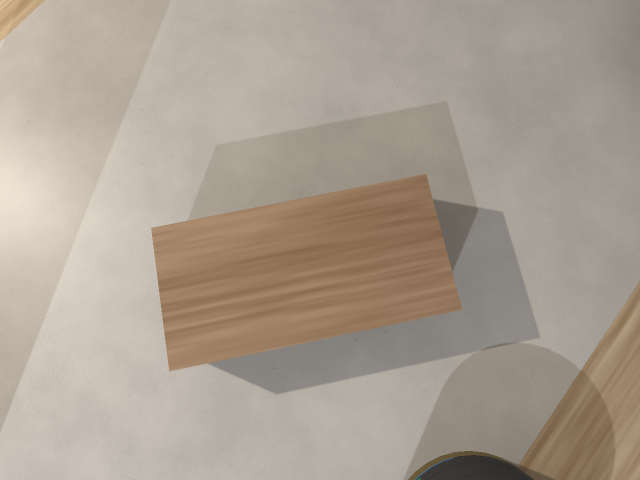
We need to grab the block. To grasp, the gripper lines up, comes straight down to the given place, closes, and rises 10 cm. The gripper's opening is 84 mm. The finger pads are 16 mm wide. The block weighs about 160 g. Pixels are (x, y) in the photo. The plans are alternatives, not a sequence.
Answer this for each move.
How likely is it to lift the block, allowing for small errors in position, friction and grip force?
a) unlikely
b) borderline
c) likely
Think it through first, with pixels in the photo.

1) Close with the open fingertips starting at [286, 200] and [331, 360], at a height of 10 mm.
Way in: clear.
The fingers overlap it by 23 mm from their tips.
Width at the pads: 64 mm
Once gripped, the pads press on it head-on.
Weight: about 160 g
Center of mass: [305, 271], 1 mm horizontally from the middle of where it's gripped
The pads can hold that.
Answer: c

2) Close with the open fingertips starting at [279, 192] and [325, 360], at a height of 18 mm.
Way in: clear.
The fingers overlap it by 15 mm from their tips.
Width at the pads: 63 mm
Once gripped, the pads press on it head-on.
Weight: about 160 g
Center of mass: [305, 271], 2 mm horizontally from the middle of where it's gripped
The pads can hold that.
Answer: c

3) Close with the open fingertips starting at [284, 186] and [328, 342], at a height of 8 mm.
Way in: clear.
The fingers overlap it by 25 mm from their tips.
Width at the pads: 63 mm
Once gripped, the pads press on it head-on.
Weight: about 160 g
Center of mass: [305, 271], 2 mm horizontally from the middle of where it's gripped
The pads can hold that.
Answer: c

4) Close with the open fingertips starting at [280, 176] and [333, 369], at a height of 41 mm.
Way in: clear.
Between the pads: nothing. They close 8 mm short of it.
Answer: a

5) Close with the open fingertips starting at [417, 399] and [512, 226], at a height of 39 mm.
Way in: clear.
Between the pads: nothing. They close 6 mm short of it.
Answer: a

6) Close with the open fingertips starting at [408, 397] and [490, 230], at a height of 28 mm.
Way in: clear.
The fingers overlap it by 5 mm from their tips.
They only catch its edge, so the first finger pushes it aside.
Answer: a

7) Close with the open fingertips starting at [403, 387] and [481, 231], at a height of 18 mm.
Way in: clear.
The fingers overlap it by 15 mm from their tips.
They meet a corner or a slope.
That's too steep for friction to hold.
Answer: a

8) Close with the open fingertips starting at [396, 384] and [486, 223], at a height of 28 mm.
Way in: clear.
The fingers overlap it by 5 mm from their tips.
They meet a corner or a slope.
That's too steep for friction to hold.
Answer: a
